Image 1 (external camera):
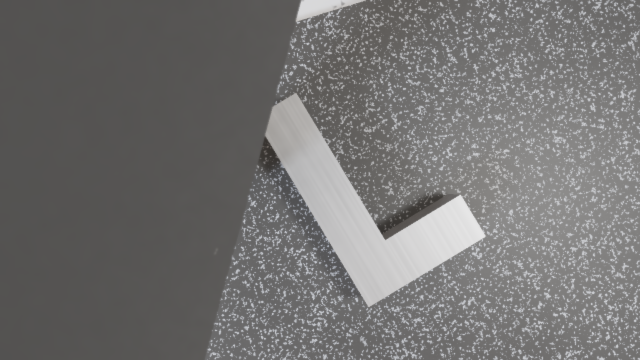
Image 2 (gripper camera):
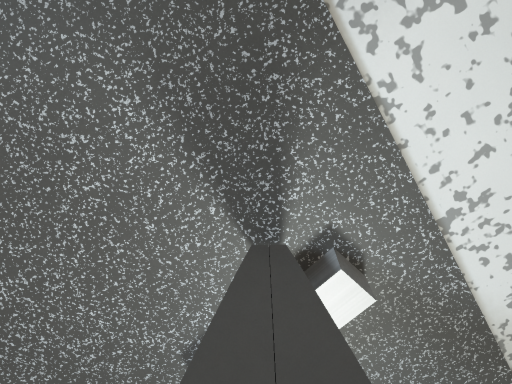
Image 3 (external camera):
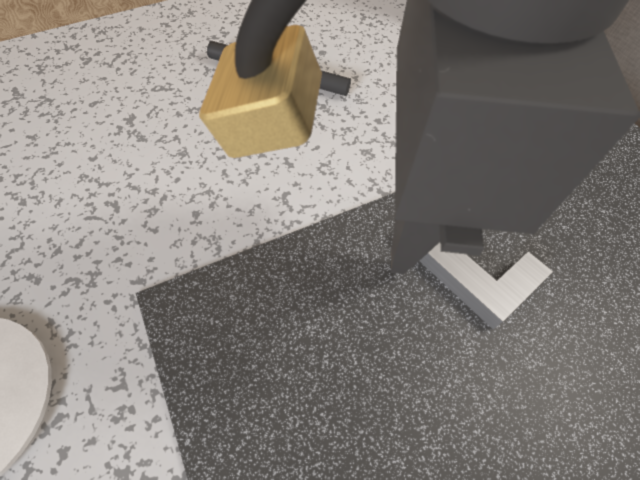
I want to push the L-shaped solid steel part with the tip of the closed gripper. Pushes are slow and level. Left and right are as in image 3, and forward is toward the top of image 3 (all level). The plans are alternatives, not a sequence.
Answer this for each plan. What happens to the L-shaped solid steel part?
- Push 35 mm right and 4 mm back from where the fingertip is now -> It slides, and turns clockwise by about 15° (seen from above).
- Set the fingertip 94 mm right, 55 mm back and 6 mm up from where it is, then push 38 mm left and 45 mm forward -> It slides along with almost no turn.
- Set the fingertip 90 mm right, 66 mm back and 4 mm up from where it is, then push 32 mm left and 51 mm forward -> It slides along with almost no turn.
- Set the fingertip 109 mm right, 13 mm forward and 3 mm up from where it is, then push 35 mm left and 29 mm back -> It slides, and turns clockwise by about 20° (seen from above).
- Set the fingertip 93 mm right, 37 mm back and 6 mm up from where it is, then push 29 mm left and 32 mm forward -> It slides, and turns counterclockwise by about 15° (seen from above).
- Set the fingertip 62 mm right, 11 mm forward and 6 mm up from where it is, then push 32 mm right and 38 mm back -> It slides, and turns clockwise by about 25° (seen from above).
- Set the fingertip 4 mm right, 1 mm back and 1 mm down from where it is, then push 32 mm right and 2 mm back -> It slides, and turns clockwise by about 15° (seen from above).
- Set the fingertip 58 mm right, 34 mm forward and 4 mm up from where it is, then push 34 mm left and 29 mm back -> It slides, and turns counterclockwise by about 25° (seen from above).
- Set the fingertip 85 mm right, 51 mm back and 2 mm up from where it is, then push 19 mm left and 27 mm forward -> It slides along with almost no turn.
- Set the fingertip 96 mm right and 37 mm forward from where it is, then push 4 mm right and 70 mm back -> It slides, and turns clockwise by about 20° (seen from above).
